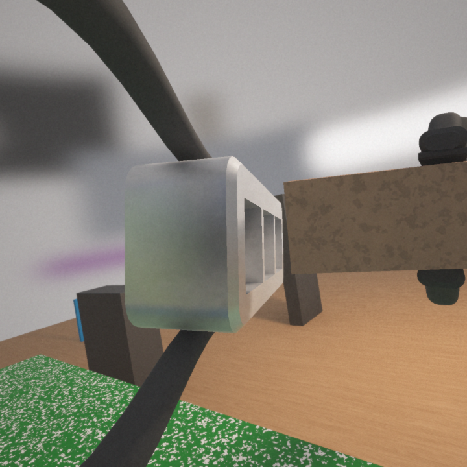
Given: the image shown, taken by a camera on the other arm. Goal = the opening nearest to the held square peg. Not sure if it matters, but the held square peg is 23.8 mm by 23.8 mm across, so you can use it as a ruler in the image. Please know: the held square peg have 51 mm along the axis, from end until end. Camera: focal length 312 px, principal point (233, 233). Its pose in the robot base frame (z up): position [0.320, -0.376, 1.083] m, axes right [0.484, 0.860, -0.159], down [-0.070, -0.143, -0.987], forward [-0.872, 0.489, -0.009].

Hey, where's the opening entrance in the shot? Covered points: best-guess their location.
(254, 245)
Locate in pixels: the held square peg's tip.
(291, 222)
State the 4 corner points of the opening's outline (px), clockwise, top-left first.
(244, 197), (261, 207), (262, 282), (245, 294)
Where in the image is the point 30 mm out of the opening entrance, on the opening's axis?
(356, 244)
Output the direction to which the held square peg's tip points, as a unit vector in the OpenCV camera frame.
[-0.96, 0.07, 0.27]
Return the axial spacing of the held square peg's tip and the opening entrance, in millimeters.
11.9
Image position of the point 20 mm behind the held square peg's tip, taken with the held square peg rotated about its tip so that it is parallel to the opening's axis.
(365, 220)
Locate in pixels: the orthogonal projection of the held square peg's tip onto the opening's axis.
(293, 244)
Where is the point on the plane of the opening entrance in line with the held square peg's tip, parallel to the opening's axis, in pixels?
(251, 224)
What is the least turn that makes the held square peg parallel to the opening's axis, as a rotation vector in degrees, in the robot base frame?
[-2, 2, 0]
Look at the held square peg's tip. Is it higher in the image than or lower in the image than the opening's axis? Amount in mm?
6.7 mm higher
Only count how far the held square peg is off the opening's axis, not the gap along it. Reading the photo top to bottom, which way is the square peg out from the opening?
Toward the top
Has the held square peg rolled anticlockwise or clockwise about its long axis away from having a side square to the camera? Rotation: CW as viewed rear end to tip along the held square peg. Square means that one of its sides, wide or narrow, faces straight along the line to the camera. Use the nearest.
Anticlockwise
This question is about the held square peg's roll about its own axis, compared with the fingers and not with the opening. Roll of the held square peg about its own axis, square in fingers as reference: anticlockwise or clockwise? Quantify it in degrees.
6.9 deg anticlockwise
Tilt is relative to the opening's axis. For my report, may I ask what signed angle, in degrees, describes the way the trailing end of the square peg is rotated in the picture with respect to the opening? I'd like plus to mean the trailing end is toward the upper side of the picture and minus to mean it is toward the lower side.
+2.5°
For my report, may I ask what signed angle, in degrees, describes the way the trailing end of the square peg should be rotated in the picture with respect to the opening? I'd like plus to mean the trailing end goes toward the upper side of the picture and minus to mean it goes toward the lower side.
-2.5°
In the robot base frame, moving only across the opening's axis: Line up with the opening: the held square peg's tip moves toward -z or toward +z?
-z
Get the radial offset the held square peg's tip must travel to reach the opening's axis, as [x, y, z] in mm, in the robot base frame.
[-3.7, 2.4, -6.8]
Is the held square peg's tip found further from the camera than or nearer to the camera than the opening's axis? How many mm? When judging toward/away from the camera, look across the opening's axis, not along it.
4.6 mm nearer
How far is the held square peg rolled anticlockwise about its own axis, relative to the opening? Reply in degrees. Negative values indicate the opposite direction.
11.7
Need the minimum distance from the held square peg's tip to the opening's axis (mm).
8.1
